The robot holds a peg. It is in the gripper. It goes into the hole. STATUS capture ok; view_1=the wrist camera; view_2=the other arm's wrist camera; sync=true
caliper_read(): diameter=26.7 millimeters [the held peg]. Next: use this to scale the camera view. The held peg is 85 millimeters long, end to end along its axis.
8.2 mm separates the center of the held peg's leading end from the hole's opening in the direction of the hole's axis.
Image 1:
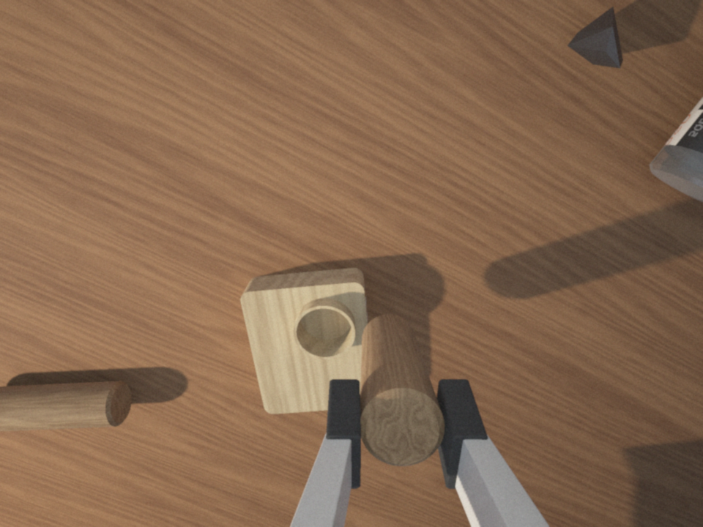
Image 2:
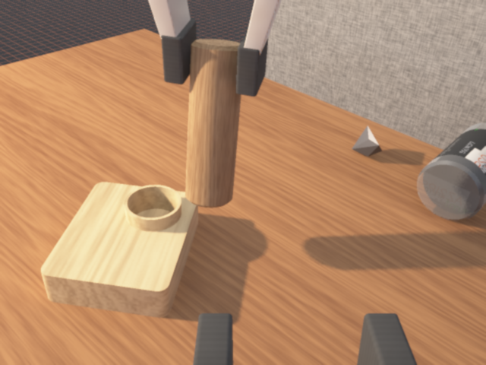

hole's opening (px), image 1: (324,333)
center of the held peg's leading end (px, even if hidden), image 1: (388,338)
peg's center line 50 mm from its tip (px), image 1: (394,381)
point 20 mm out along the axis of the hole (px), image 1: (321,355)
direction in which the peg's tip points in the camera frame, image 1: [0.04, -0.16, 0.99]
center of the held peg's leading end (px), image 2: (208,198)
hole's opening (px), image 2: (152,201)
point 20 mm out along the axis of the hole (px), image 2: (151,173)
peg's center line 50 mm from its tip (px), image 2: (214,112)
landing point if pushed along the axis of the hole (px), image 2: (208,210)
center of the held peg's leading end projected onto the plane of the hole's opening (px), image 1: (387,330)
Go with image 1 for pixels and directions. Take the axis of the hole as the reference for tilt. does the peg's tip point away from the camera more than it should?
yes
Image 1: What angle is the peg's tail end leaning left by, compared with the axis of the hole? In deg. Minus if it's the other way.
+1
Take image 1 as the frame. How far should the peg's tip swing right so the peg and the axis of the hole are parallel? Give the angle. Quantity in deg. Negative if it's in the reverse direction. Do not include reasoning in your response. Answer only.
-1
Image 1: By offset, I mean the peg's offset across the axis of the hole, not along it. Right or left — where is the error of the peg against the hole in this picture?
Right
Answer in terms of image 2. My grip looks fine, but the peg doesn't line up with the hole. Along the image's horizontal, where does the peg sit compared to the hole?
To the right of it.
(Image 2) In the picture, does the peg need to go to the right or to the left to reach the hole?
It needs to go to the left.
